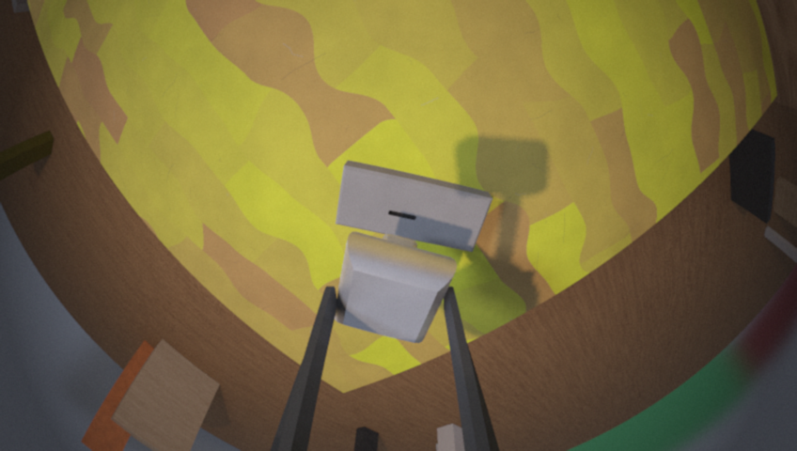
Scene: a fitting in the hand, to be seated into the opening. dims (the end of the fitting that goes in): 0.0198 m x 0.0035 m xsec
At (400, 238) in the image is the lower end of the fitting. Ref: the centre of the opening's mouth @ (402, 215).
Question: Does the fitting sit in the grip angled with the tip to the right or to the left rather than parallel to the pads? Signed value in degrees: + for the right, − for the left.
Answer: 6

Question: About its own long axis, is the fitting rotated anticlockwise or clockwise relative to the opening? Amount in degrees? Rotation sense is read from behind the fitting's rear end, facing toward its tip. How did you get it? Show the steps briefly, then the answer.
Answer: Across its tip, its midline runs from (386, 234) to (414, 242)
Matched to the opening, that would run from (386, 235) to (415, 242)
So it's rolled about 2° clockwise
So: Clockwise, 2°

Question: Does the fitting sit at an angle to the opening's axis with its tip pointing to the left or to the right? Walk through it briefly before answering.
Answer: Tip at (400, 238)
50 mm back along its center line: (390, 288)
If it were straight, that would be at (398, 290)
The difference has a component of 7.3 px to the left
At about 2.06 px/mm, that's 7.3 / 2.06 = 3.5 mm
Its rear end leans asin(3.5 / 50) = 4° that way, so its tip points to the right
So: Right

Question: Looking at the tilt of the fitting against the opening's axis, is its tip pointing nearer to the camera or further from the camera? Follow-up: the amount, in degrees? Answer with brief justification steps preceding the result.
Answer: If it were straight, the fitting would be seen about 30° from end-on
It's seen about 30° from end-on
Its rear end leans 30 - 30 = 0°
So: 0°

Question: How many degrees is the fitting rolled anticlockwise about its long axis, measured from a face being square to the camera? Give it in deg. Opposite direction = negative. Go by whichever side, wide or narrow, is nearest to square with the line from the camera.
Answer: -5

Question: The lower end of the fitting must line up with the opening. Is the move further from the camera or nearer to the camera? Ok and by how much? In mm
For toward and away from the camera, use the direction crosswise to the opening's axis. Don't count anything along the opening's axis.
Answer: Nearer, 4.0 mm

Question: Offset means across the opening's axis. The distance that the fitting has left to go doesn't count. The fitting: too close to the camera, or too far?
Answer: Too far

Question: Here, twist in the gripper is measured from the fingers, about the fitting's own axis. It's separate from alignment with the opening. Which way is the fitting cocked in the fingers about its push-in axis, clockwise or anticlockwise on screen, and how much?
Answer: clockwise, 14°

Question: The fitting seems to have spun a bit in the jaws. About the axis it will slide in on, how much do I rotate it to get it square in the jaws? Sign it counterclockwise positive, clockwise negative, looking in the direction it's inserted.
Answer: 14°
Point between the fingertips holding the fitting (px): (389, 293)
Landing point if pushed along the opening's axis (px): (401, 220)
